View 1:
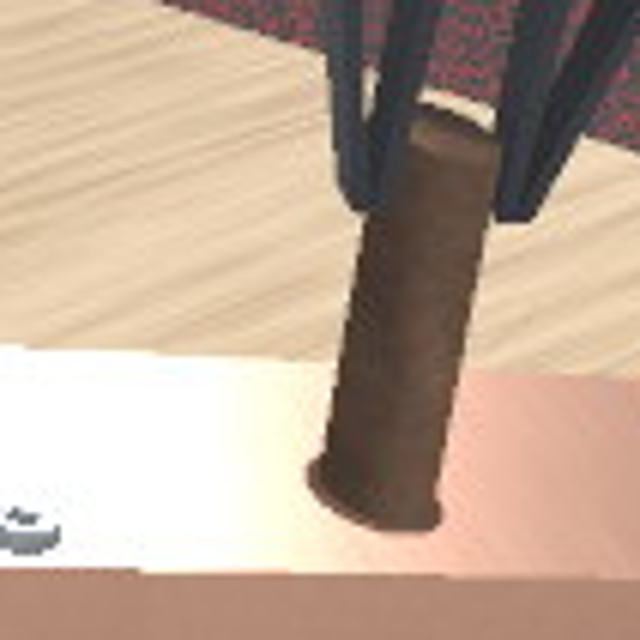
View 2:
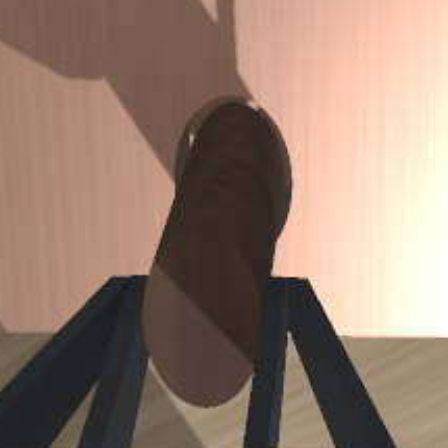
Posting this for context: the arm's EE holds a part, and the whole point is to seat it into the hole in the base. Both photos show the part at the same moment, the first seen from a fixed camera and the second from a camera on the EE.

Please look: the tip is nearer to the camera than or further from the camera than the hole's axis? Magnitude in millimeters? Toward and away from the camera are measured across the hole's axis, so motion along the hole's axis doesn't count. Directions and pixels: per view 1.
further, 0.6 mm
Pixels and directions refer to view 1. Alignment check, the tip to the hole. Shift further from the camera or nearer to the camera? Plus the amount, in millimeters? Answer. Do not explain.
nearer, 0.6 mm
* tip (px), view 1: (375, 489)
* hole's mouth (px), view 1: (373, 493)
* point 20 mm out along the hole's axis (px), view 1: (411, 286)
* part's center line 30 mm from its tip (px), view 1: (434, 176)
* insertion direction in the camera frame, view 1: [-0.21, 0.92, 0.33]
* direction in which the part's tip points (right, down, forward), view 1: [-0.21, 0.92, 0.33]
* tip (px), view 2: (236, 178)
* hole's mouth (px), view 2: (233, 182)
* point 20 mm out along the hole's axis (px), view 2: (214, 258)
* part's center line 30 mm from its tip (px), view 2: (207, 299)
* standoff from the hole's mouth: 0.2 mm
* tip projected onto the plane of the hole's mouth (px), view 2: (236, 177)
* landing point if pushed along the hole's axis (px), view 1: (375, 490)
